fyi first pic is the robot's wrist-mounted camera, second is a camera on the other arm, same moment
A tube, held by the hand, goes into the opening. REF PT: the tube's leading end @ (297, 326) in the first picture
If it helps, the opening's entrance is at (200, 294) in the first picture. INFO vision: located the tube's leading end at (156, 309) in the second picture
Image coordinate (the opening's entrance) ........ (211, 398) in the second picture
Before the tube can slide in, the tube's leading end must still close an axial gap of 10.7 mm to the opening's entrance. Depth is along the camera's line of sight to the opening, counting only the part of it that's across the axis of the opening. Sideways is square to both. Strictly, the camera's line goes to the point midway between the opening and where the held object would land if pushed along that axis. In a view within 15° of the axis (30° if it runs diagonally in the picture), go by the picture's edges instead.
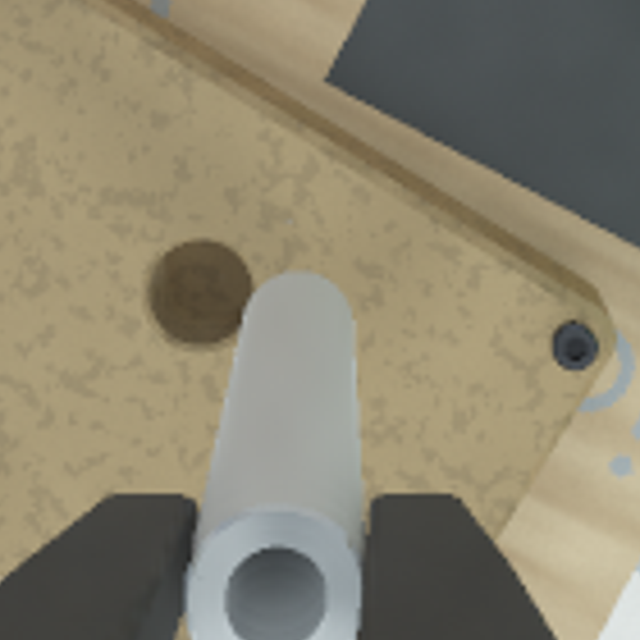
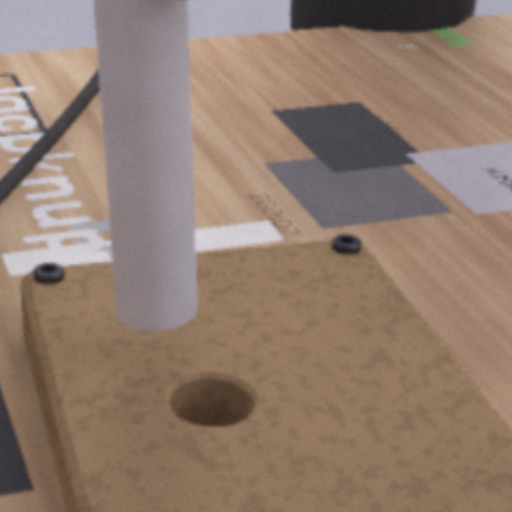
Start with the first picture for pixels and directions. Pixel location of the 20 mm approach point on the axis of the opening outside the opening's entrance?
(170, 347)
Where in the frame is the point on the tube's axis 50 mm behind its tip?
(282, 513)
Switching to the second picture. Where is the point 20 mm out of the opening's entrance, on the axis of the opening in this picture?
(217, 294)
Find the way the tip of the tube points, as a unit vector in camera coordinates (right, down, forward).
[0.04, 0.86, 0.51]
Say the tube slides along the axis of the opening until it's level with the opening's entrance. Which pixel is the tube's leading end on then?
(155, 362)
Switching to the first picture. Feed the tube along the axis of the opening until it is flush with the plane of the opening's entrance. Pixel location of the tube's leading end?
(305, 299)
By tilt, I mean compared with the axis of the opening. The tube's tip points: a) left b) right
a
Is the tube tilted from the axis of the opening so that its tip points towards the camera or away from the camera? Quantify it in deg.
away, 2 degrees
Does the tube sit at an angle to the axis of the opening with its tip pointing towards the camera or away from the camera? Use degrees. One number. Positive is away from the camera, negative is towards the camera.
2
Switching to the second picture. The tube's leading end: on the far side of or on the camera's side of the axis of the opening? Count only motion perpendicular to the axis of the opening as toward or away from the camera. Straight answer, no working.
far side
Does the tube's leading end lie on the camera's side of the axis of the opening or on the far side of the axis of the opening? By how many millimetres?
far side, 10 mm
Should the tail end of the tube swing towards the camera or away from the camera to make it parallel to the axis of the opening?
towards
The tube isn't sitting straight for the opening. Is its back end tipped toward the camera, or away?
Away
